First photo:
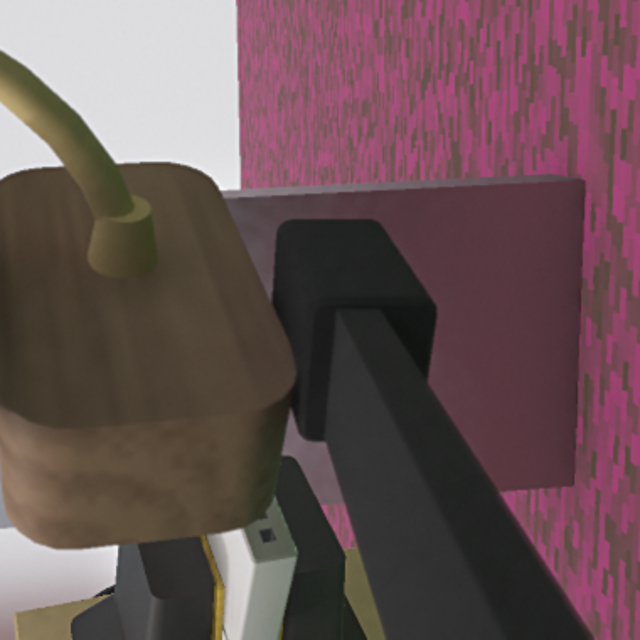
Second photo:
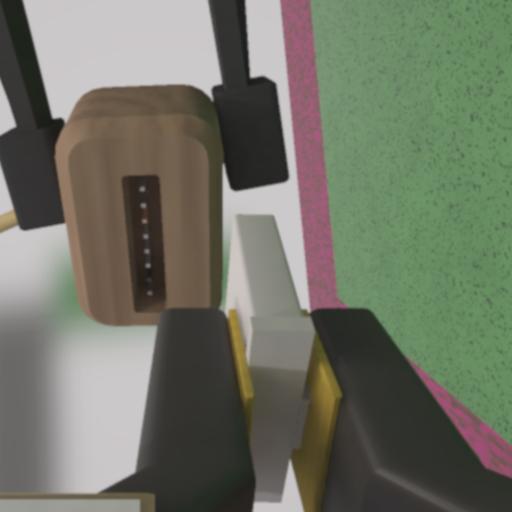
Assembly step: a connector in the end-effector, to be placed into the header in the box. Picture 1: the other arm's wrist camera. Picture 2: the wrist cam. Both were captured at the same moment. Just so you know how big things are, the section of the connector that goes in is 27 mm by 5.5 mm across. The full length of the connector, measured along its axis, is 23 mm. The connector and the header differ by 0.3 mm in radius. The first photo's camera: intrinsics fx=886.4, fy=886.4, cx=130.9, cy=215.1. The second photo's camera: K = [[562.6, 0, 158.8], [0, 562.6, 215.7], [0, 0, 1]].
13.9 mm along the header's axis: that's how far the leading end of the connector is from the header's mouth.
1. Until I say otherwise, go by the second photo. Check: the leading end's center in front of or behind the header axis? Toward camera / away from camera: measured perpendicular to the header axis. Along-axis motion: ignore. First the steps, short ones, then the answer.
The second photo: leading end at (245, 292), header at (145, 249)
The first photo: leading end at (239, 462), header at (118, 385)
Let g be the gap along the axis, d the offset away from the second photo's camera, and s the offset to the right in the second photo
s ≈ 15.3 mm
In the second photo it looks 4.9 mm out along the axis: 0.55 g + 0.82 d - 0.12 s = 4.9
In the first photo it looks 8.9 mm out along the axis: 0.72 g - 0.69 d - 0.12 s = 8.9
Solving: g = 13.9 mm, d = -1.1 mm
Answer: in front
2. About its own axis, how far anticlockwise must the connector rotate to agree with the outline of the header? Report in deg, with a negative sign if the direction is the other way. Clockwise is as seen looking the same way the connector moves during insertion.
3
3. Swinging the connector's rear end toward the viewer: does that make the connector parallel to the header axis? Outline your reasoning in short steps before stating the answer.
Leading end at (245, 292)
20 mm back along its center line: (265, 405)
If it were straight, that would be at (263, 401)
The difference has a component of 4.0 px away from the viewer
At about 6.15 px/mm, that's 4.0 / 6.15 = 0.7 mm
Its rear end leans asin(0.7 / 20) = 2° that way, so its leading end points toward the viewer
Answer: yes
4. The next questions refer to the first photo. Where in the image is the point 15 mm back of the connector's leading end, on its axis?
(228, 535)
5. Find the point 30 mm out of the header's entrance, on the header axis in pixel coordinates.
(113, 550)
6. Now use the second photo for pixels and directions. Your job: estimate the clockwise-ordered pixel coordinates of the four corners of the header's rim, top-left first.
(120, 175), (159, 174), (167, 312), (134, 313)
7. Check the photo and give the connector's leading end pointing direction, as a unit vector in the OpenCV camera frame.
[0.02, -0.53, 0.85]
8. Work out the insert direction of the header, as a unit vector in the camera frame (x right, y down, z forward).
[0.03, -0.50, 0.87]
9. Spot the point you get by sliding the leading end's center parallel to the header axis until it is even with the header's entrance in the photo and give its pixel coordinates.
(237, 241)
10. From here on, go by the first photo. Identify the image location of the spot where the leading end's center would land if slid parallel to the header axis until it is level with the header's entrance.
(251, 380)
